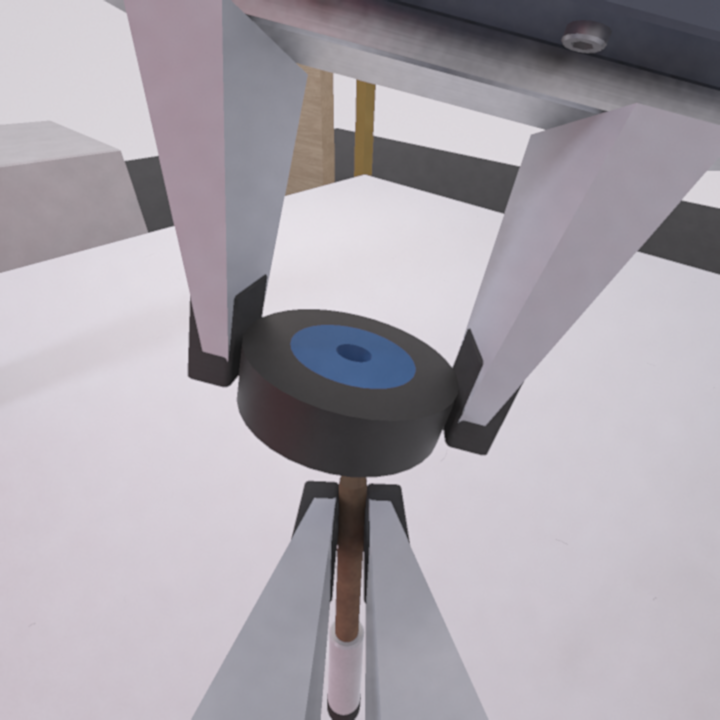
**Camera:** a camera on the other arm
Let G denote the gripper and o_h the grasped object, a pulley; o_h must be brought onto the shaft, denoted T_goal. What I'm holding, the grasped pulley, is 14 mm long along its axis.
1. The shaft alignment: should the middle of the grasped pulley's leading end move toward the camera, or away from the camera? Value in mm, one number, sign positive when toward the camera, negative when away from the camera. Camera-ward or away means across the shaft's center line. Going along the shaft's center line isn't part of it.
-1.4
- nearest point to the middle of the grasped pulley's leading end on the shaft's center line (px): (356, 402)
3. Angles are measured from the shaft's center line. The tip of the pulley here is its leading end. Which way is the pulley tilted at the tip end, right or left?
Left
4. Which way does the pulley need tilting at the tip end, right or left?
Right
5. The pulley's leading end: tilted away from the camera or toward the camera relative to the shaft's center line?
away
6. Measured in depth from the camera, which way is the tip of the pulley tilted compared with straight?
Away from the camera
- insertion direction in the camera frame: [-0.04, 0.95, 0.31]
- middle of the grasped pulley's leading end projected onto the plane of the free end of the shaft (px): (338, 483)
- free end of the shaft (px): (353, 480)
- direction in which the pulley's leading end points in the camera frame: [-0.23, 0.86, 0.45]
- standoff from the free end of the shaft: 22.0 mm
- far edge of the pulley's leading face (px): (346, 359)
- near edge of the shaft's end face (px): (353, 489)
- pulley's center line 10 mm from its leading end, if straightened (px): (342, 365)
